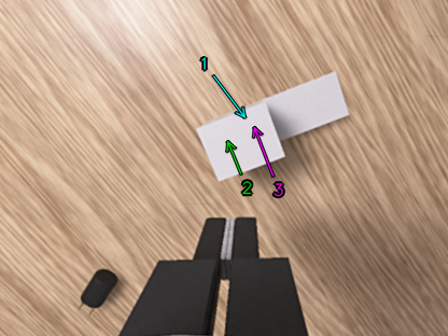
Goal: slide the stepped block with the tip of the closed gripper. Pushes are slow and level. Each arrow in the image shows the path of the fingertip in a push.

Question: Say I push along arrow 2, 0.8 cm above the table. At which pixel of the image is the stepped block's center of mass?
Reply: [254, 129]

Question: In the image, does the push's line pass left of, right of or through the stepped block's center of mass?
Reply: Left of it

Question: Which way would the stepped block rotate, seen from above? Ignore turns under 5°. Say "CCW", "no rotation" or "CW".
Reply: CW
